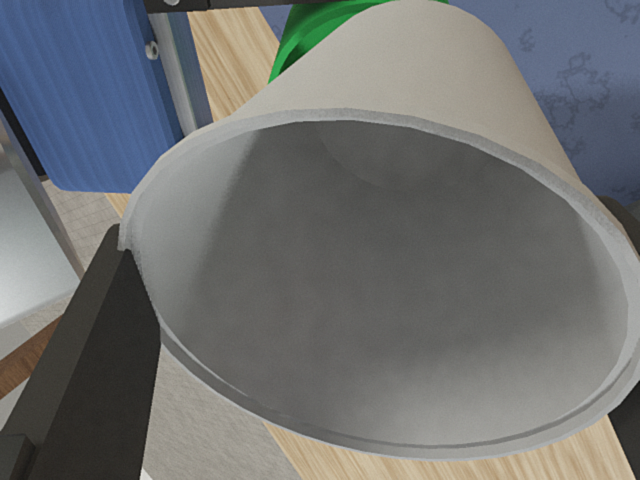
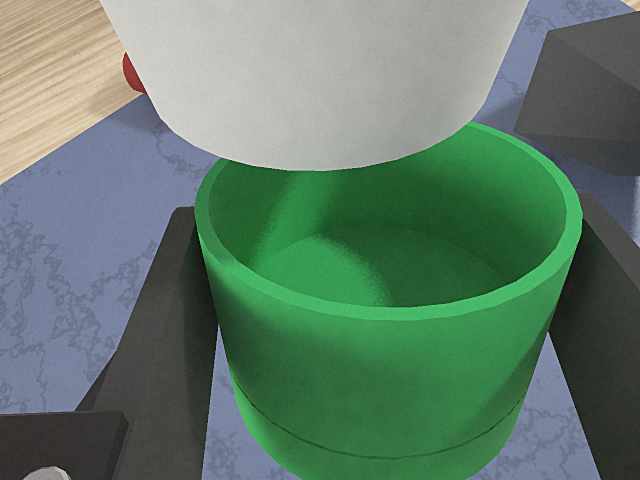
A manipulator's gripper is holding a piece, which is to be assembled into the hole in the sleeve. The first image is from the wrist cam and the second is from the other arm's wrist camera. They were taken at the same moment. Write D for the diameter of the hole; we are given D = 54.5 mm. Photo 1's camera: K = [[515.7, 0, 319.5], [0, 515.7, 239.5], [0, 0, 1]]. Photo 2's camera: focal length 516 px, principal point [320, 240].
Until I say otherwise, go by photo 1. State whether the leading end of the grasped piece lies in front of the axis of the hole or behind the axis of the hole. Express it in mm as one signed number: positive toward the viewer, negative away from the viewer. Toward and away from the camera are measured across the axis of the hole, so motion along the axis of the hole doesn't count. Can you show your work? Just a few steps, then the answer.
Photo 1: leading end at [408, 108], hole at [369, 110]
Photo 2: leading end at [319, 63], hole at [381, 184]
Let g be the gap along the axis, d the offset away from photo 1's camera, and s the offset to the right in photo 1
s ≈ 10.4 mm
In photo 1 it looks -0.2 mm out along the axis: 0.48 g + 0.88 d - 0.06 s = -0.2
In photo 2 it looks 18.3 mm out along the axis: 0.85 g + 0.11 d + 0.51 s = 18.3
Solving: g = 16.4 mm, d = -8.5 mm
=> 8.5

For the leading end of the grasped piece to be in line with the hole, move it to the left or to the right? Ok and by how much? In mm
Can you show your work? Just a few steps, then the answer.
Leading end at [408, 108], hole at [369, 110]
Gap along the axis ≈ 16.3 mm
Pushed straight in, it lands at [405, 79]
Its miss has a component of 38.0 px to the right
Scale that way ≈ 3.67 px/mm
Offset = 38.0 / 3.67 = 10.4 mm
=> Left, 10.4 mm

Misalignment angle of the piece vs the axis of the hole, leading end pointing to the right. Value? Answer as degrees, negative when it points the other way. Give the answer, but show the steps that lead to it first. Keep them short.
Leading end at [408, 108]
50 mm back along its center line: [378, 248]
If it were straight, that would be at [426, 249]
The difference has a component of 48.2 px to the left
At about 5.76 px/mm, that's 48.2 / 5.76 = 8.4 mm
Its rear end leans asin(8.4 / 50) = 10° that way, so its leading end points to the right
=> 10
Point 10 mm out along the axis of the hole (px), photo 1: [369, 129]
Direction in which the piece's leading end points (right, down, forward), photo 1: [0.23, -0.67, 0.70]
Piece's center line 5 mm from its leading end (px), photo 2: [318, 32]
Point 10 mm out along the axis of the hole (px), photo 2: [383, 126]
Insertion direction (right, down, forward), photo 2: [0.04, 0.79, 0.61]
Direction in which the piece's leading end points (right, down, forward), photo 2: [0.03, 0.68, 0.73]
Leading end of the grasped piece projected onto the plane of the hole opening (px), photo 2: [322, 157]

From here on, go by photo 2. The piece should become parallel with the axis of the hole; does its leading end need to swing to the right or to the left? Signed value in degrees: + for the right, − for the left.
1
